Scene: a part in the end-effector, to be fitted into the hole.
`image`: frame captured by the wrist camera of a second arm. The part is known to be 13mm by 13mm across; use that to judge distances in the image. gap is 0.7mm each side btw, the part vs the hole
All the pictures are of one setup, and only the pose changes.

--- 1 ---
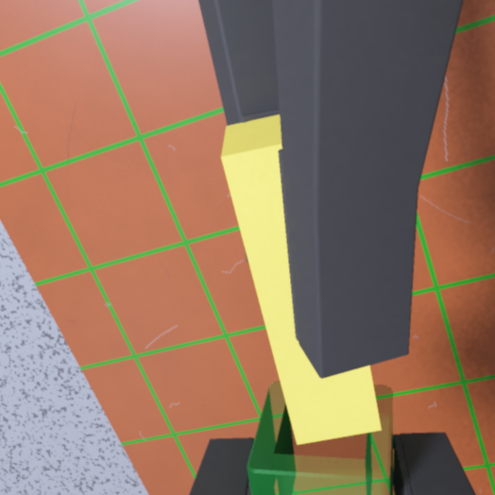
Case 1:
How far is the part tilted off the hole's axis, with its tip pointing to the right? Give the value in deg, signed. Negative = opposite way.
7
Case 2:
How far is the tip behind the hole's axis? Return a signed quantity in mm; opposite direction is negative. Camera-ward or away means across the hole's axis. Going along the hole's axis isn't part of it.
-0.5
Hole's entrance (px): (323, 424)
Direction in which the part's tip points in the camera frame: [0.21, 0.86, 0.46]

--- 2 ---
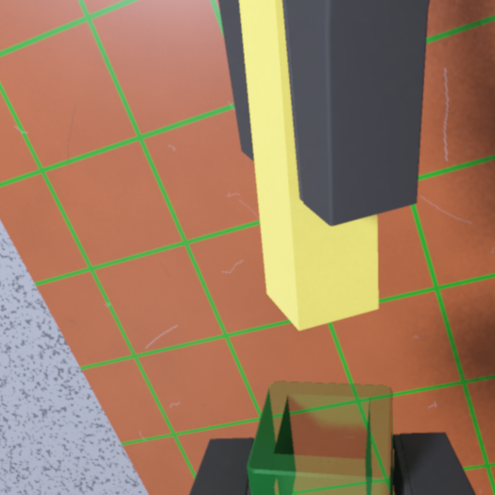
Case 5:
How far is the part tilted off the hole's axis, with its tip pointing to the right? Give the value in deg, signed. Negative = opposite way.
-1
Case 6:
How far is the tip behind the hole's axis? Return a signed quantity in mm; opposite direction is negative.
4.8
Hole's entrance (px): (323, 424)
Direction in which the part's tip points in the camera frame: [0.08, 0.90, 0.42]

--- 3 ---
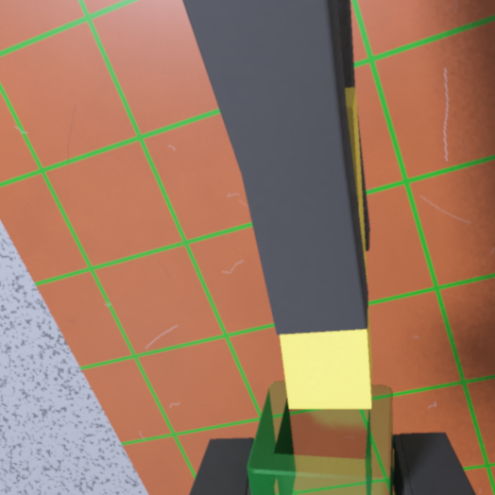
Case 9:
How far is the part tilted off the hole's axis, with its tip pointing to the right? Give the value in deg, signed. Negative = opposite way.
1
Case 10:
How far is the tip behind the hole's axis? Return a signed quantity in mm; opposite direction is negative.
4.3
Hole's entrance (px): (323, 424)
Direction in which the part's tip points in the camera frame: [0.11, 0.90, 0.42]

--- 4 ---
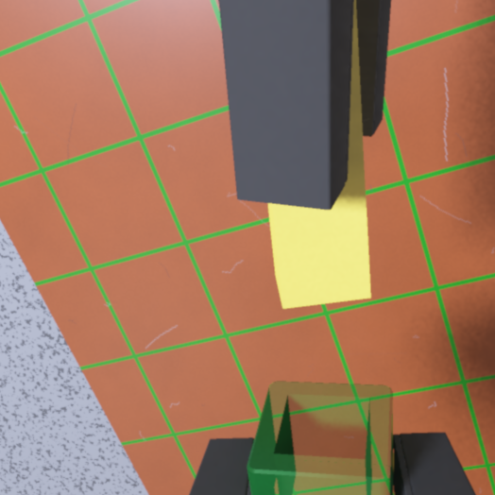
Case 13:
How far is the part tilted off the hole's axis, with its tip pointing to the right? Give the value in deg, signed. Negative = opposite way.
0
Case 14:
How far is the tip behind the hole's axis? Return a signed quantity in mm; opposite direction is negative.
5.7
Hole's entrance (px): (323, 424)
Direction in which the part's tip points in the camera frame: [0.10, 0.93, 0.36]

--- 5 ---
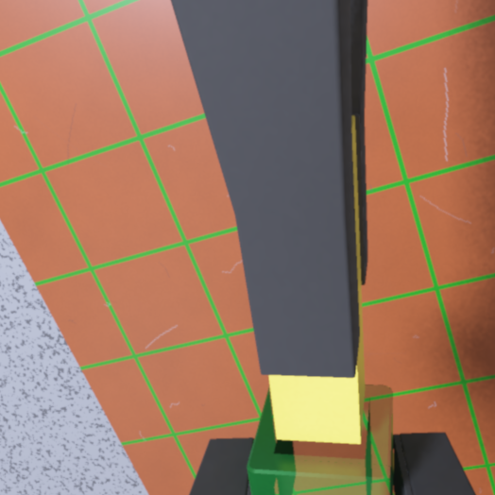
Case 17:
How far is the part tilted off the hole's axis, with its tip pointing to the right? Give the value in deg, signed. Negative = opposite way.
0
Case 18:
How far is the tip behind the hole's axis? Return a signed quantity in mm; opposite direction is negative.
0.0
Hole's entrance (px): (323, 424)
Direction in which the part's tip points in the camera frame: [0.10, 0.88, 0.47]

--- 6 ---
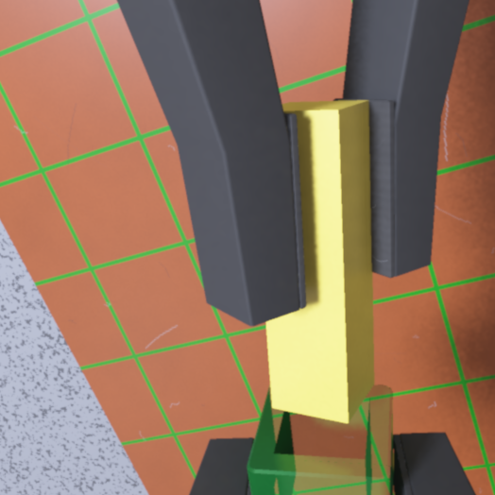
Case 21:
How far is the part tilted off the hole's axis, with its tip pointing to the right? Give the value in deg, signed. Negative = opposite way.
-2
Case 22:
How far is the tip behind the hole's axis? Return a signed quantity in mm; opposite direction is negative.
2.9
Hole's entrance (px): (323, 424)
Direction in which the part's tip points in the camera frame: [0.06, 0.95, 0.31]

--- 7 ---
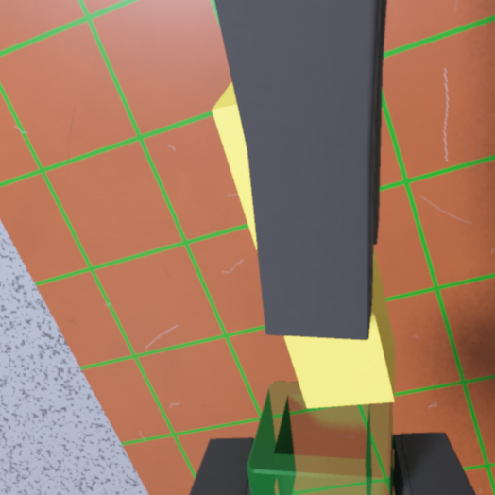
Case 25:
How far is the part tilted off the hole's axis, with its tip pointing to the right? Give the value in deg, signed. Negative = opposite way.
9
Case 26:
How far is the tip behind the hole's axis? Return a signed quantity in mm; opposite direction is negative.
-0.8
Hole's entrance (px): (323, 424)
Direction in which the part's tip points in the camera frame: [0.26, 0.84, 0.49]

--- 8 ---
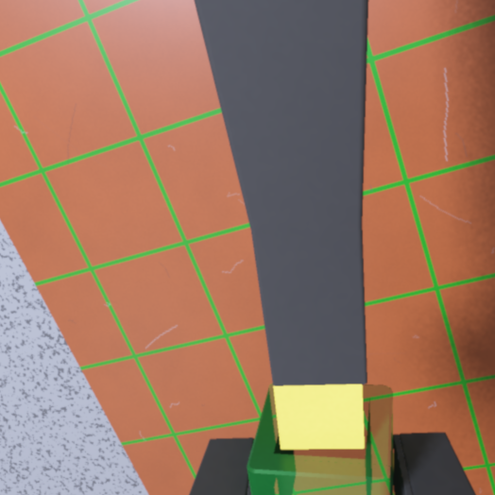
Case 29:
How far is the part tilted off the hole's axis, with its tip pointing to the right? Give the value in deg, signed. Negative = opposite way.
0
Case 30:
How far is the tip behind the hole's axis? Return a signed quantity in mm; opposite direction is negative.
0.2
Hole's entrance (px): (323, 424)
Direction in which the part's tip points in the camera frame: [0.09, 0.88, 0.47]
